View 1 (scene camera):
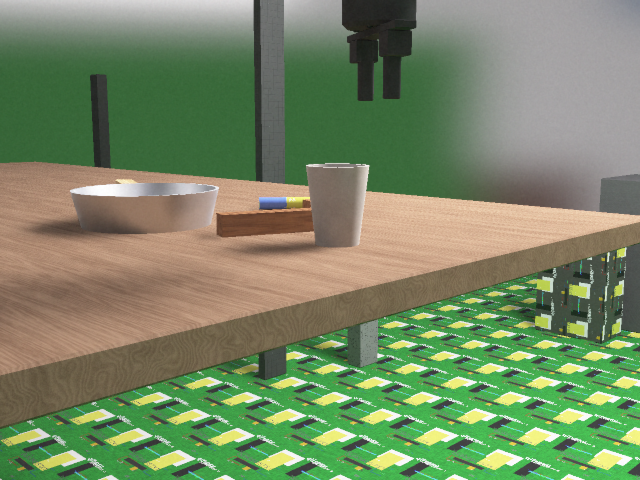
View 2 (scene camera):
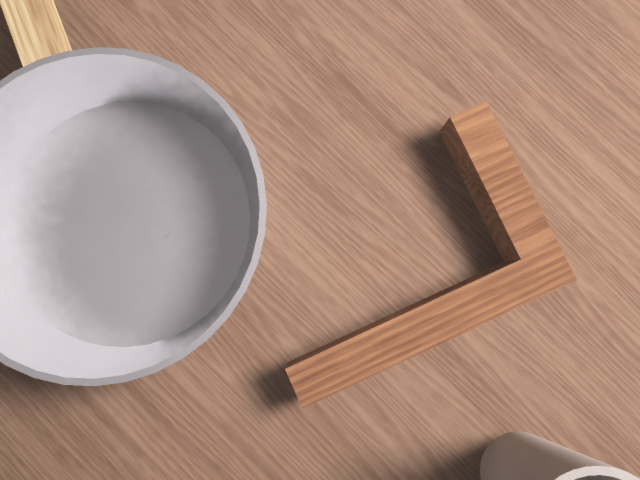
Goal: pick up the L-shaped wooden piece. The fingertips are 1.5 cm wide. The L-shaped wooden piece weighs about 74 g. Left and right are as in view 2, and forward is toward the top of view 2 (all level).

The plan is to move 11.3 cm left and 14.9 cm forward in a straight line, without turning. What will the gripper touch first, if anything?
Nothing
